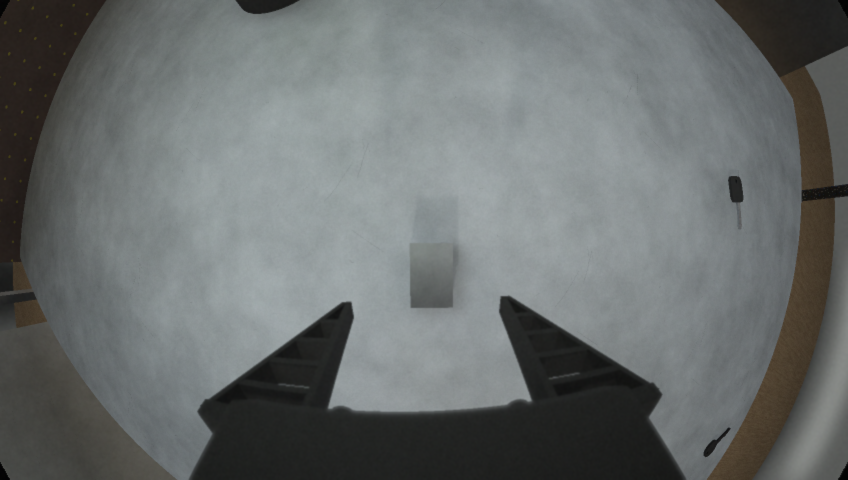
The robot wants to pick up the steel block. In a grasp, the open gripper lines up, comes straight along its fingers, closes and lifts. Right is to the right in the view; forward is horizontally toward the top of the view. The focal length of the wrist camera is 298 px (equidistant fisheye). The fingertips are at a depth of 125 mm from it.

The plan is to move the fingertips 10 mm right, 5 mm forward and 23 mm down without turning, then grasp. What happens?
The fingers miss it, and close on air.
